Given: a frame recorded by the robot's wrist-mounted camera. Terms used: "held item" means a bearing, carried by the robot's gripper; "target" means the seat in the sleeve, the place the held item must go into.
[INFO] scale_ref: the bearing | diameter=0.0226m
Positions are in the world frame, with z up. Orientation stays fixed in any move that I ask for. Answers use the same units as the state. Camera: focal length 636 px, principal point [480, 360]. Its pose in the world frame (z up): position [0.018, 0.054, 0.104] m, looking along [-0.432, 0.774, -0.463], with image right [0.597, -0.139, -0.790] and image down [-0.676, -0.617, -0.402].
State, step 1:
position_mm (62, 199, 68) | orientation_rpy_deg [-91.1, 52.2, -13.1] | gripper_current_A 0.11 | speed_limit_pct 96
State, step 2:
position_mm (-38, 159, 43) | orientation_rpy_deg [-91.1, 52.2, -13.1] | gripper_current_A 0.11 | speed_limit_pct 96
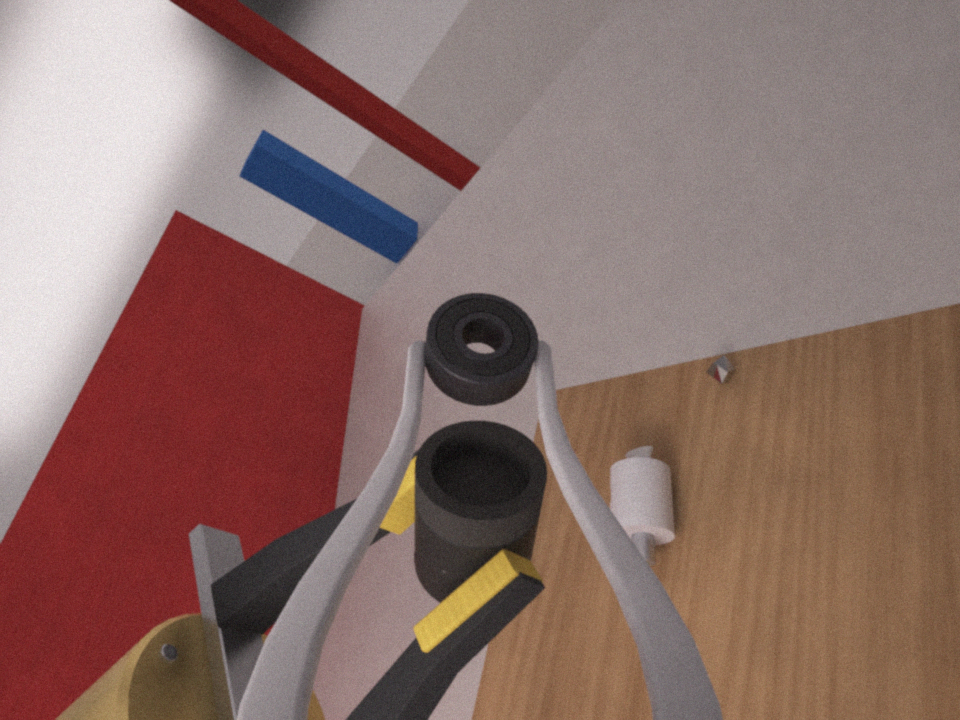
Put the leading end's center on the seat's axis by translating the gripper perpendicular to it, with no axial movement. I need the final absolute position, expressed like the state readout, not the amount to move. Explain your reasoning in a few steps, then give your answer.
Now at (-38, 159, 43)
Move by (1, -4, -2)
x: -38 + 1 = -37
y: 159 - 4 = 155
z: 43 - 2 = 41
Answer: (-37, 155, 41)

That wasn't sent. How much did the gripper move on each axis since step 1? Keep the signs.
(-100, -40, -25)

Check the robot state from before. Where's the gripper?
(-38, 159, 43)

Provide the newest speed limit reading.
96%
